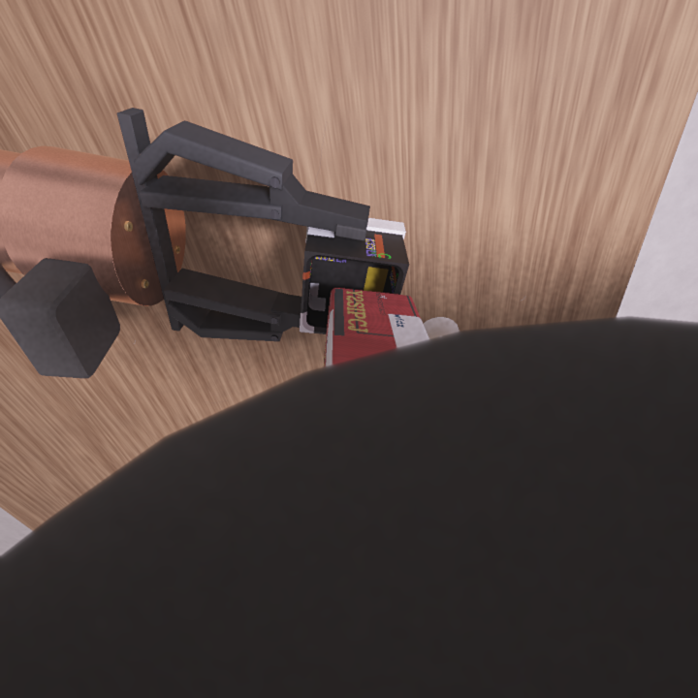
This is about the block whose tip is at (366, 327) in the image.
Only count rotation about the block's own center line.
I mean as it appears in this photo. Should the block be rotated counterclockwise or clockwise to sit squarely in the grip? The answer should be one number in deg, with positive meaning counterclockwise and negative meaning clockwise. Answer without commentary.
7

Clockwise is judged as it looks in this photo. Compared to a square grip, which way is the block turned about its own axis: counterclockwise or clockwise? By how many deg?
Clockwise, 7 degrees
